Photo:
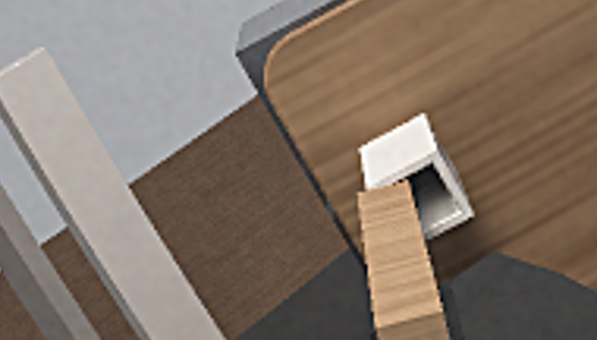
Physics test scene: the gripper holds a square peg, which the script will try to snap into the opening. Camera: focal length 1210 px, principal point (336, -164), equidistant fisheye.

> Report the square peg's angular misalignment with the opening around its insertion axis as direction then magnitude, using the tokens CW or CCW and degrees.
CW 14

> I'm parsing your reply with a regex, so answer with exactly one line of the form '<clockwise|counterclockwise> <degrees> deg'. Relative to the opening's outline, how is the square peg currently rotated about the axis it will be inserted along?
clockwise 14 deg

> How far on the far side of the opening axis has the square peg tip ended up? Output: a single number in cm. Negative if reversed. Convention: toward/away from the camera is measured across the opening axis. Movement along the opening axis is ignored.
+0.01
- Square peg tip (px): (388, 210)
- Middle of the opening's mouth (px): (420, 201)
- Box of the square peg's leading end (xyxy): [357, 180, 420, 239]
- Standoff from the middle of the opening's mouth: 0.02 cm
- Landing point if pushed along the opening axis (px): (388, 209)
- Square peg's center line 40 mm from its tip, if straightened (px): (411, 318)
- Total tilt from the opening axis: 0°
